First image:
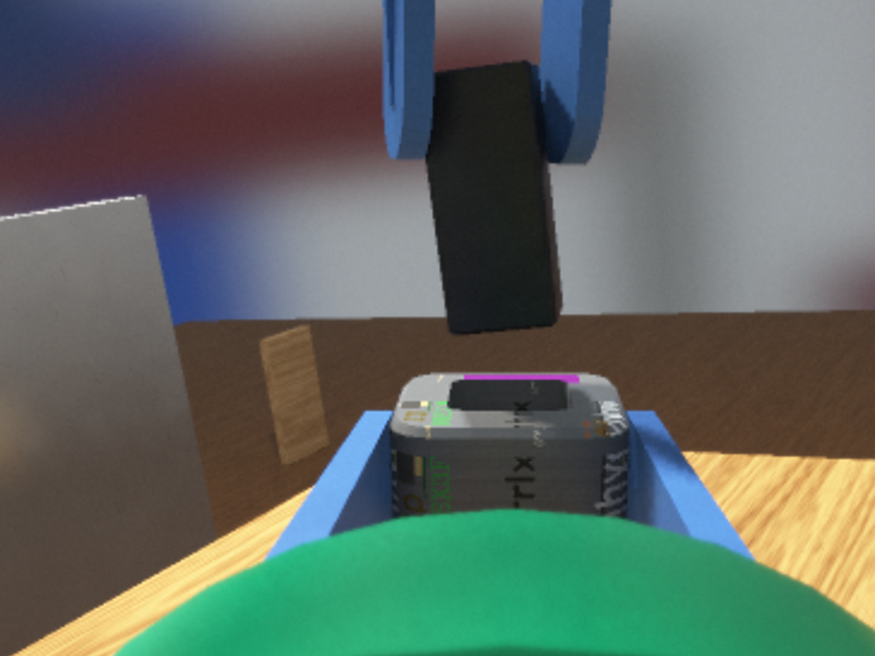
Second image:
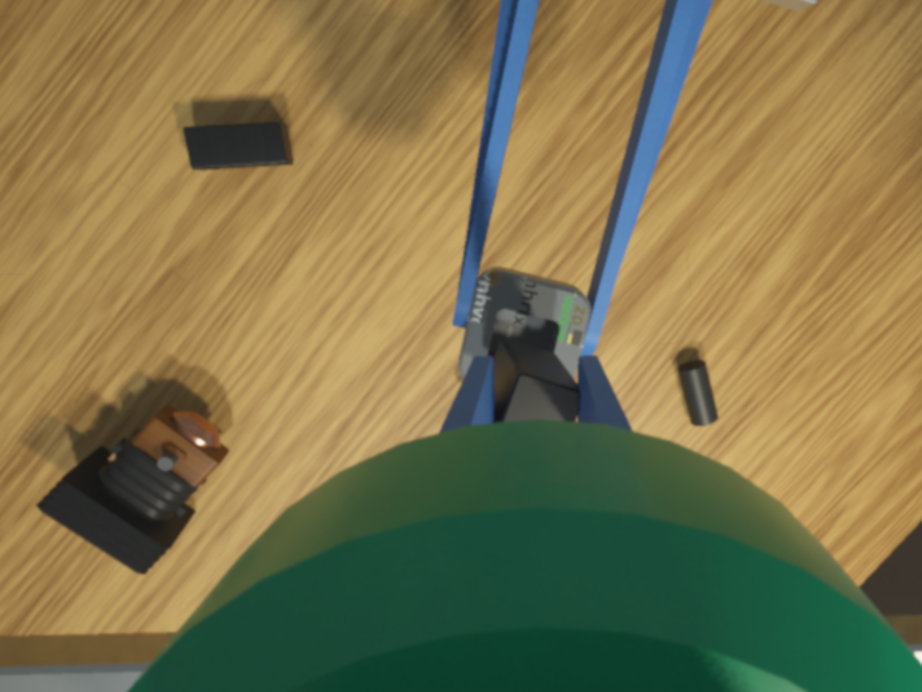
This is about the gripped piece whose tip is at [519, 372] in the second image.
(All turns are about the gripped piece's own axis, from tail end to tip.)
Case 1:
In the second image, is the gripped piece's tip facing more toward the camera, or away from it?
Away
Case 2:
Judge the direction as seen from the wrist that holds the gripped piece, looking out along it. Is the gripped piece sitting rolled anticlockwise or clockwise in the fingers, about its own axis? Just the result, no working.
Clockwise
